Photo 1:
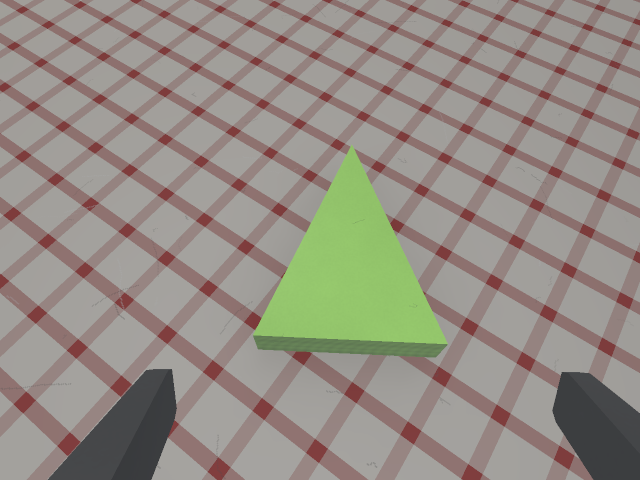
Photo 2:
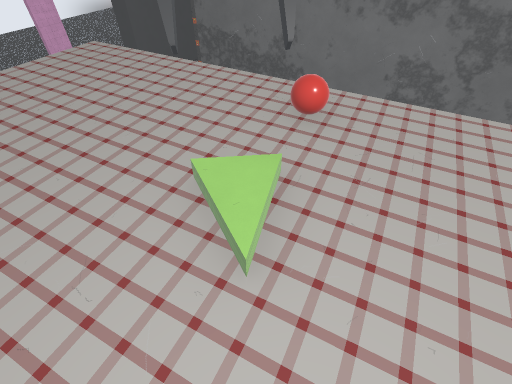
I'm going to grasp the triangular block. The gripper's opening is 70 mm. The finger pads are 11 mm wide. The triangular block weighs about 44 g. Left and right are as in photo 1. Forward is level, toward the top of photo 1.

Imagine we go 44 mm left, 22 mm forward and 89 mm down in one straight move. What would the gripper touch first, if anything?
The table
